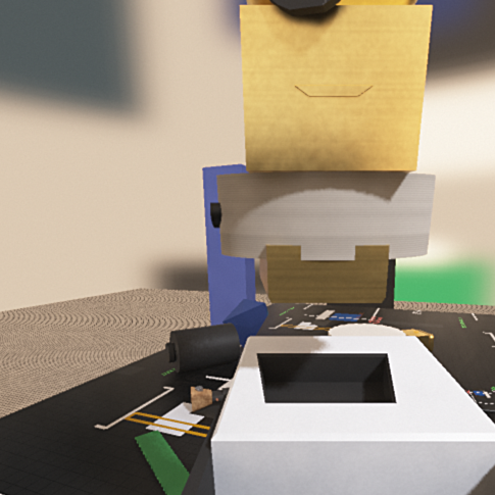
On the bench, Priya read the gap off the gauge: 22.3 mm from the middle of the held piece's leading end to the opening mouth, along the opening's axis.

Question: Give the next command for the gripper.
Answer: It's lined up and straight, so push it straight in.
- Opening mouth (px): [325, 374]
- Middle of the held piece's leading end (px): [322, 291]
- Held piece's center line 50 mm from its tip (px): [328, 47]
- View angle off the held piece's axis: 76 degrees
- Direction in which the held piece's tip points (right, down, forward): [0.00, 0.96, 0.29]
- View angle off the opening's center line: 62 degrees
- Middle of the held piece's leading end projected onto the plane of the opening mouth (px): [320, 374]
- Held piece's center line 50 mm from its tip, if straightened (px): [328, 47]
